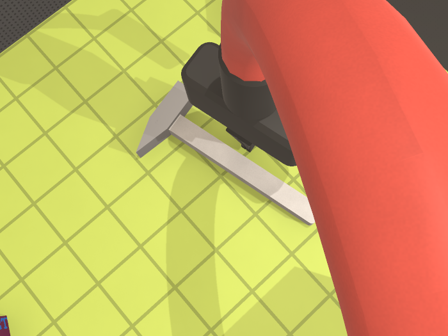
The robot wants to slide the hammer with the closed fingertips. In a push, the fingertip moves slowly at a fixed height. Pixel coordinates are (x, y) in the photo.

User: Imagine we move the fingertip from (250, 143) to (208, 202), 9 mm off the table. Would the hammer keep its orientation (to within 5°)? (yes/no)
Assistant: no
